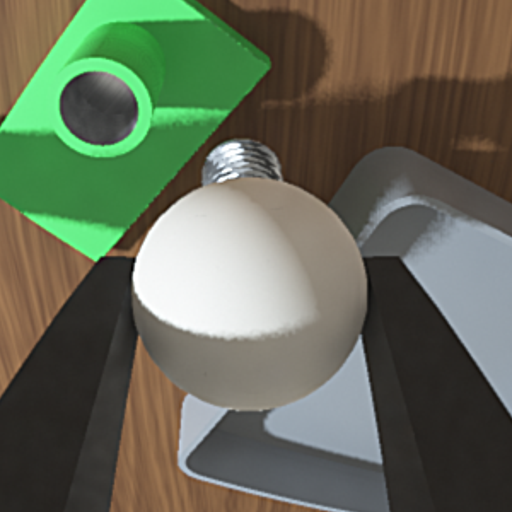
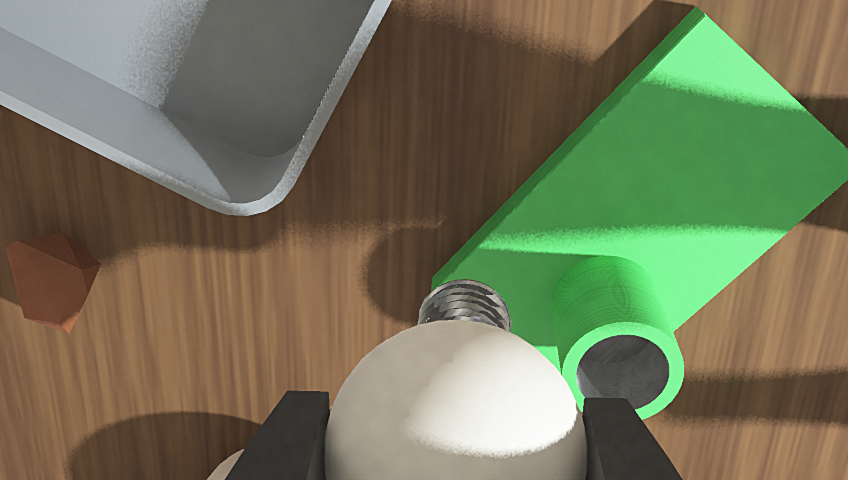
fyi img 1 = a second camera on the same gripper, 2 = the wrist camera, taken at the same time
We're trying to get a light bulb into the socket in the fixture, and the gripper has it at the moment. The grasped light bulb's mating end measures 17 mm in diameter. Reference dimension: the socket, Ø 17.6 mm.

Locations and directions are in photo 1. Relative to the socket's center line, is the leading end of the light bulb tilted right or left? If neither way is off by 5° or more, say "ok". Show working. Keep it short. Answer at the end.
Leading end at (241, 171)
50 mm back along its center line: (252, 343)
If it were straight, that would be at (242, 339)
The difference has a component of 11.1 px right
At about 6.7 px/mm, that's 11.1 / 6.7 = 1.7 mm
Its rear end leans asin(1.7 / 50) = 2° that way, so its leading end points left
Final answer: ok
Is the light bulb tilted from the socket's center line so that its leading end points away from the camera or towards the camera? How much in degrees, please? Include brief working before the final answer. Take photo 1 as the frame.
Leading end at (241, 171)
50 mm back along its center line: (252, 343)
If it were straight, that would be at (242, 339)
The difference has a component of 2.4 px away from the camera
At about 4.89 px/mm, that's 2.4 / 4.89 = 0.5 mm
Its rear end leans asin(0.5 / 50) = 1° that way, so its leading end points towards the camera
Final answer: towards, 1°
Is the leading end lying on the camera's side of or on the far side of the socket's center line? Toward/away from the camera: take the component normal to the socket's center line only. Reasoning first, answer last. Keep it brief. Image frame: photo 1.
Photo 1: leading end at (241, 171), socket at (98, 109)
Photo 2: leading end at (465, 317), socket at (622, 374)
Let g be the gap along the axis, d the offset away from photo 1's camera, and s the offset to the right in photo 1
s ≈ 32.7 mm
In photo 1 it looks -1.9 mm out along the axis: 0.45 g + 0.86 d - 0.24 s = -1.9
In photo 2 it looks -16.0 mm out along the axis: 0.57 g - 0.69 d - 0.43 s = -16.0
Solving: g = 3.0 mm, d = 5.3 mm
Final answer: far side
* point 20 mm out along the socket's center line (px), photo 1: (76, 153)
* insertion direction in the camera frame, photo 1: [-0.01, -0.44, 0.90]
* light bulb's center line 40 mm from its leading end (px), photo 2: (454, 455)
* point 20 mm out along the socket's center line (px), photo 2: (639, 440)
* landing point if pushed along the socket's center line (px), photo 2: (465, 308)
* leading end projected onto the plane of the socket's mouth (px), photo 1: (241, 164)
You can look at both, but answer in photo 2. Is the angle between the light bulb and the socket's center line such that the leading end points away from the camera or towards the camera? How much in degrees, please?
away, 1°
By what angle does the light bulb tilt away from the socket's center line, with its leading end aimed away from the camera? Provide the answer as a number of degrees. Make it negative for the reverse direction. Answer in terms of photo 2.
1
